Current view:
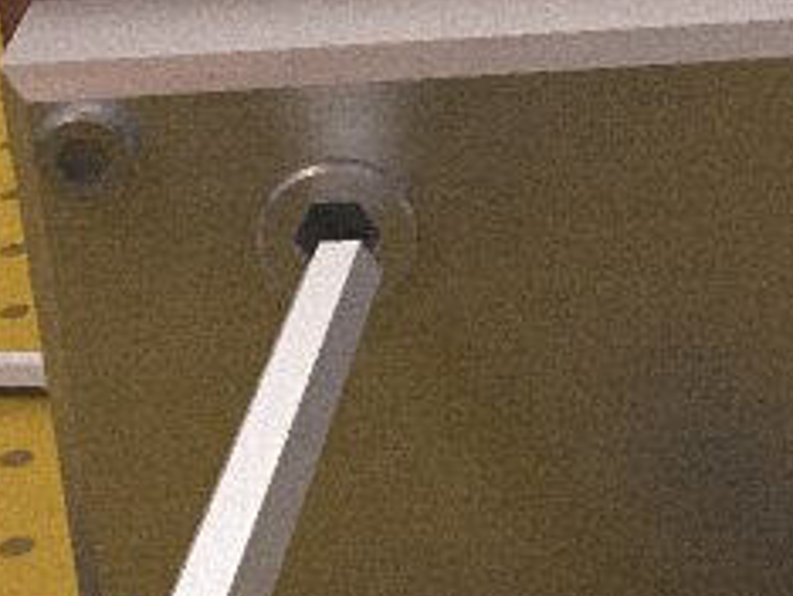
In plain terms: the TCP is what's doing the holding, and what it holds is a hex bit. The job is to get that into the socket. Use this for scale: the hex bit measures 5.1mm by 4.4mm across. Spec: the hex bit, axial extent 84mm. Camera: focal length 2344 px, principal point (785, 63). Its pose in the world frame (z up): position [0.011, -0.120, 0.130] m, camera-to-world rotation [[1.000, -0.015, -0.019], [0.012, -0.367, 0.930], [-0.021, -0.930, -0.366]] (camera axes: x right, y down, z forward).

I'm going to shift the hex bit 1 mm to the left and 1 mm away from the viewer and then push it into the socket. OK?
No. Tilt the hex bit's tail end 5.9° to the right, pivoting on its tip. Then make that move, and push it straight in.

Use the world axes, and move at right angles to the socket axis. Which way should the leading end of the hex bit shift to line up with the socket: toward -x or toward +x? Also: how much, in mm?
1 mm -x

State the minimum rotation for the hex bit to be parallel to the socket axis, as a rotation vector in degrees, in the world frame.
[0, 0, 6]

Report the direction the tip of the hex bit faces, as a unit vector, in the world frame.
[-0.02, 1.00, 0.00]

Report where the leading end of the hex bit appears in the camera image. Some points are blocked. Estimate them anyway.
(344, 270)

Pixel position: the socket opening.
(337, 239)

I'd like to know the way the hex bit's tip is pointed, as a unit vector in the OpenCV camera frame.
[-0.01, -0.36, 0.93]

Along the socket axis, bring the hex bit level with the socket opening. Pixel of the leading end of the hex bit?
(349, 231)
